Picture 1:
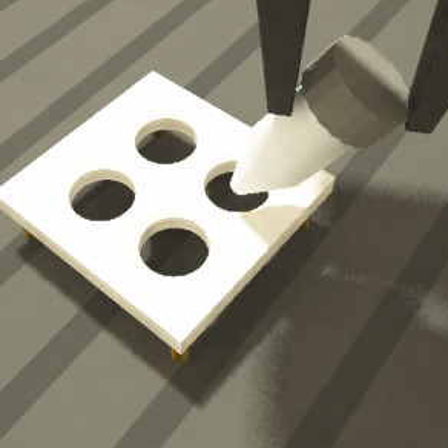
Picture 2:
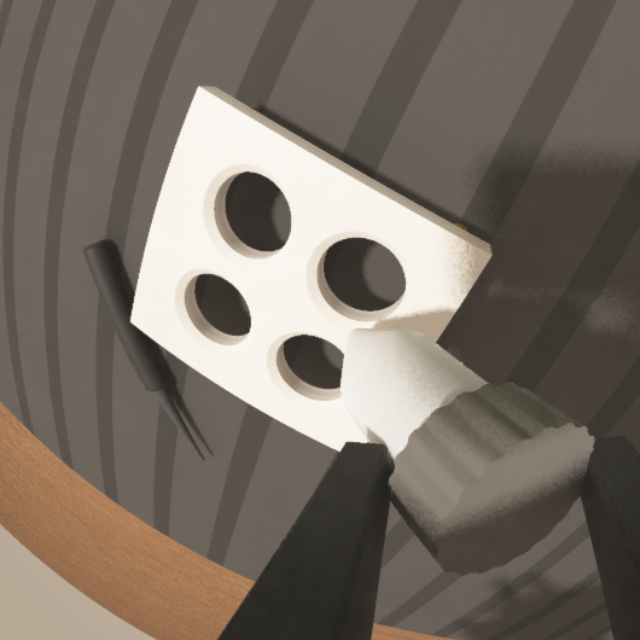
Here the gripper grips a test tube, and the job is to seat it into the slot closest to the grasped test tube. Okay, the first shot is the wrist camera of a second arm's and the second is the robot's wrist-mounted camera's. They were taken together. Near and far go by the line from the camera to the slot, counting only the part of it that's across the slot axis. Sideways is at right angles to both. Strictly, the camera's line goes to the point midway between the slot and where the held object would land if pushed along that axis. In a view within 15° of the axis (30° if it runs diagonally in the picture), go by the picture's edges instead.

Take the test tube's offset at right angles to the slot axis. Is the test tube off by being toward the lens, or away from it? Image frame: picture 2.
Away from the lens, 8 mm.
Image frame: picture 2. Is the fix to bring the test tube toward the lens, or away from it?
Toward the lens, 8 mm.
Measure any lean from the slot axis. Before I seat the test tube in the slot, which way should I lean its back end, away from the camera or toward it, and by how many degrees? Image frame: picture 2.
Away from the camera, by 19 degrees.
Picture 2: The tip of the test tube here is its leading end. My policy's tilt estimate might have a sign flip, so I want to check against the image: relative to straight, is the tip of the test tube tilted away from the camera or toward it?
The tip is tilted away from the camera.
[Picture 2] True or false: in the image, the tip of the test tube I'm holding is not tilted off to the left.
False
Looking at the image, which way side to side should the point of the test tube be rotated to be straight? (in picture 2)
Right
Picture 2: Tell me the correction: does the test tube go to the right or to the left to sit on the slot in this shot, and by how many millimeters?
To the left, 5 millimeters
